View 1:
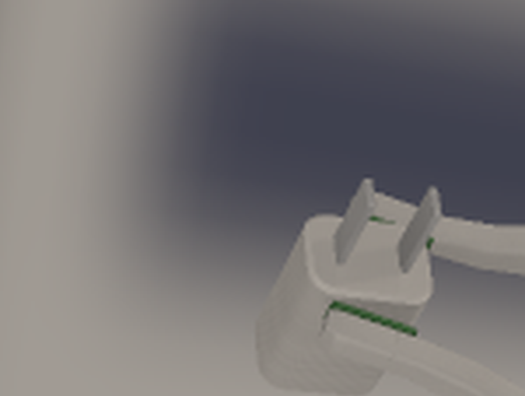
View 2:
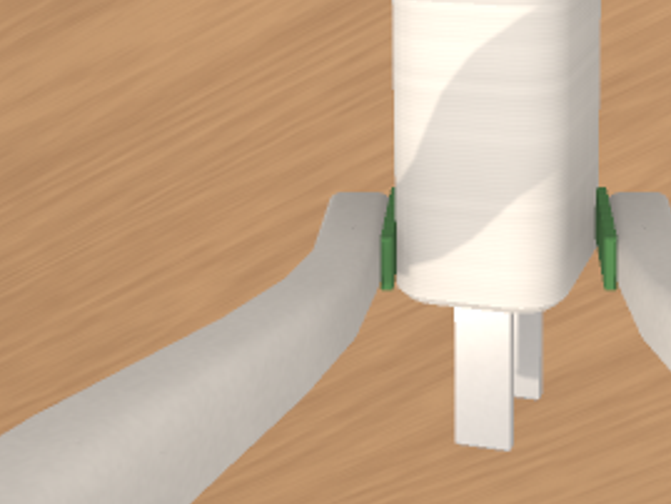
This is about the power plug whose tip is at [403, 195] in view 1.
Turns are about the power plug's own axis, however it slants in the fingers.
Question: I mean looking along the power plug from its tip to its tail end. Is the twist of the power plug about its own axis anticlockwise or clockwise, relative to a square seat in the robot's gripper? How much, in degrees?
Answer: anticlockwise, 16°
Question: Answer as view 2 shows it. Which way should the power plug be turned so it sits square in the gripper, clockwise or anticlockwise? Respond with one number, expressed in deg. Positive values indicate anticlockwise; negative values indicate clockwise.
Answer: 16
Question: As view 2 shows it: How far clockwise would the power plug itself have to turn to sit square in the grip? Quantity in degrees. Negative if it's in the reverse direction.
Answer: -16
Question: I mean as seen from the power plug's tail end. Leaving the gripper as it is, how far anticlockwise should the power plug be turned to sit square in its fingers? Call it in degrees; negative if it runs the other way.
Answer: 16
